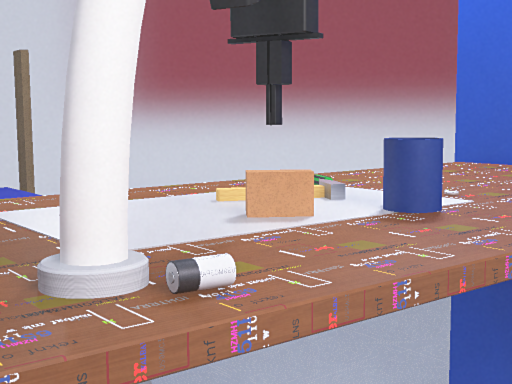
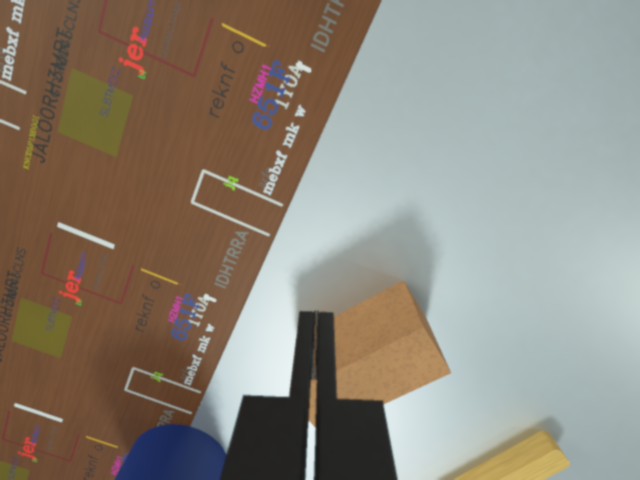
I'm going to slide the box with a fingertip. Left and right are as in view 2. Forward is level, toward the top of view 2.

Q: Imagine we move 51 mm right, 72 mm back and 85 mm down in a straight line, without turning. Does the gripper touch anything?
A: Yes.
